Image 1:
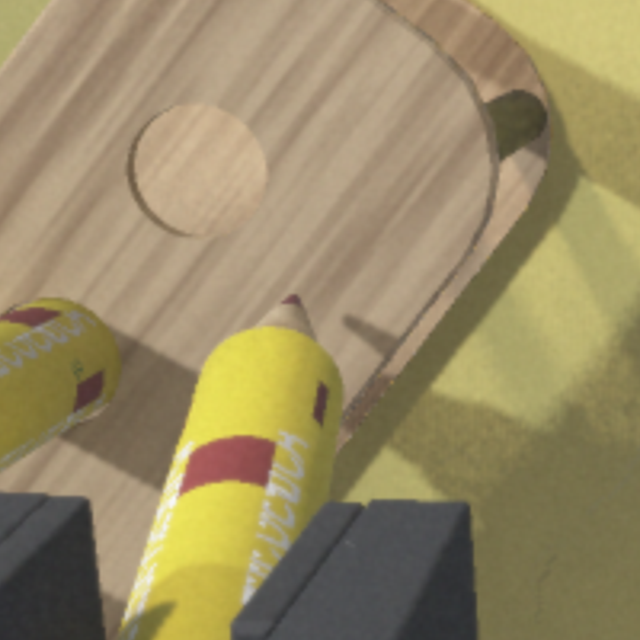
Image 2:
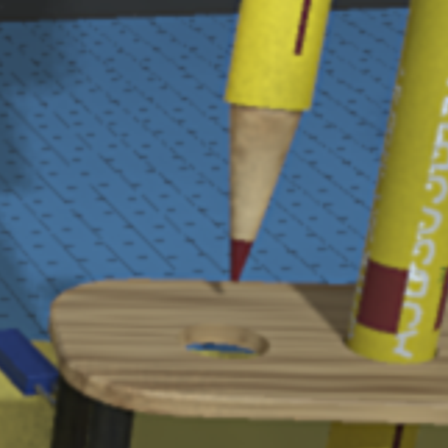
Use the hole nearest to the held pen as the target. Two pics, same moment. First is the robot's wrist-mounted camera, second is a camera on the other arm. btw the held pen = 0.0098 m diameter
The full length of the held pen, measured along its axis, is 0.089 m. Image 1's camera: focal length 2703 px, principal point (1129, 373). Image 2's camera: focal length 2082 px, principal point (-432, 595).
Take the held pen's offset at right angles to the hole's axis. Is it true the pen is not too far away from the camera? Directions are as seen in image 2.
No
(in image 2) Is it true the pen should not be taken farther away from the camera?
Yes
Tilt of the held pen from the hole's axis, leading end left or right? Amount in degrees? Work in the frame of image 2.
1° left
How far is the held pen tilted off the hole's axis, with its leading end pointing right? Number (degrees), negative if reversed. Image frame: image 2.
-1
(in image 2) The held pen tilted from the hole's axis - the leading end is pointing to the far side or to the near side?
near side
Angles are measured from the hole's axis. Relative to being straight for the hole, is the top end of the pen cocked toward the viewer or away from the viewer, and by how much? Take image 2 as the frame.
Away from the viewer, 12°
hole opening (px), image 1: (196, 172)
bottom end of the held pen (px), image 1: (293, 300)
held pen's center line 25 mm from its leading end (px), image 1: (267, 412)
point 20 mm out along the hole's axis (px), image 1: (129, 197)
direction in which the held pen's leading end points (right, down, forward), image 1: [-0.21, -0.34, 0.92]
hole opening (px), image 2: (223, 341)
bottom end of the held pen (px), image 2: (234, 281)
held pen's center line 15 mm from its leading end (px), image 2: (257, 156)
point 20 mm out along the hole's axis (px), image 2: (249, 176)
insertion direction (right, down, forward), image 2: [0.01, 0.87, 0.49]
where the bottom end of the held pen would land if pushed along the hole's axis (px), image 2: (230, 304)
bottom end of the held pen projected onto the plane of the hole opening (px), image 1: (301, 295)
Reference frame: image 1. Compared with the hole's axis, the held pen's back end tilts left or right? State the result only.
right
